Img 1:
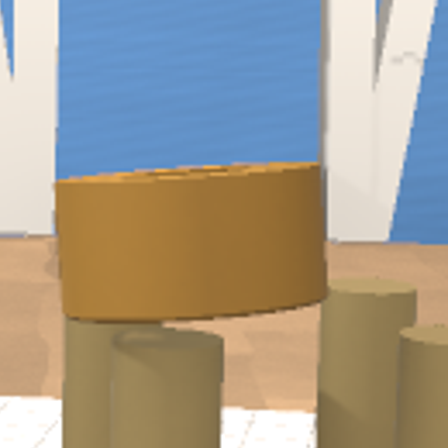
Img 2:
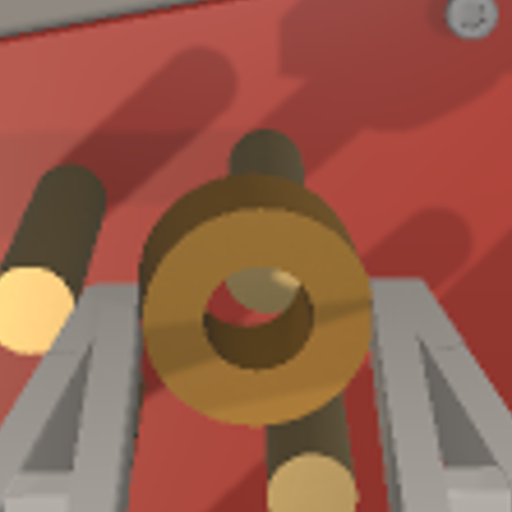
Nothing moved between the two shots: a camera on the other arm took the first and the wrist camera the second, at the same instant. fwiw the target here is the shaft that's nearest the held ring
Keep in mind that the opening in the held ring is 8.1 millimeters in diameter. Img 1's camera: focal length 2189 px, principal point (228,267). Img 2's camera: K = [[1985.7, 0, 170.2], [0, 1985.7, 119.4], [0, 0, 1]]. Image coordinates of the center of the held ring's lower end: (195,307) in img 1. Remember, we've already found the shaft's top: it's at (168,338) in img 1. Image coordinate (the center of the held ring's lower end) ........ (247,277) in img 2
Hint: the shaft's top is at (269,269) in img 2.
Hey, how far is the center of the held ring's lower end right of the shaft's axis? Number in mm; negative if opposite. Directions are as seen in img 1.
+2
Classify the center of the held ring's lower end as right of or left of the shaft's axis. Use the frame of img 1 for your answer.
Right
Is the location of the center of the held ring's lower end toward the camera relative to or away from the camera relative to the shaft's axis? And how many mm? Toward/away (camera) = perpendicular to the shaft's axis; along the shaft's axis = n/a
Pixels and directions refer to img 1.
0 mm
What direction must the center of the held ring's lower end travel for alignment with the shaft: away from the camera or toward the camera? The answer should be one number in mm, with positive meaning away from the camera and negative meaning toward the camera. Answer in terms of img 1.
0
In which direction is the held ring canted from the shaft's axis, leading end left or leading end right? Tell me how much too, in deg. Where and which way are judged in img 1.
Right, 6°
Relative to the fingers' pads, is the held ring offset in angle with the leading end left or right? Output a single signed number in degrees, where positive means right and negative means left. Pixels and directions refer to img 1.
+5
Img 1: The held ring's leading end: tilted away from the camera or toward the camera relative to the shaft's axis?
Toward
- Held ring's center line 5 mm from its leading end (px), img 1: (190,228)
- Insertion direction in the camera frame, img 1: [-0.03, 0.99, 0.16]
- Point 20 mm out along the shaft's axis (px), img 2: (272,349)
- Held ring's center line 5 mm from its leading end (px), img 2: (254,301)
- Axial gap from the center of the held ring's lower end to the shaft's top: 2 mm
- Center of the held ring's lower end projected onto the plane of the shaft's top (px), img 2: (247,270)
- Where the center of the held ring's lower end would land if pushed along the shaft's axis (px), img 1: (195,338)
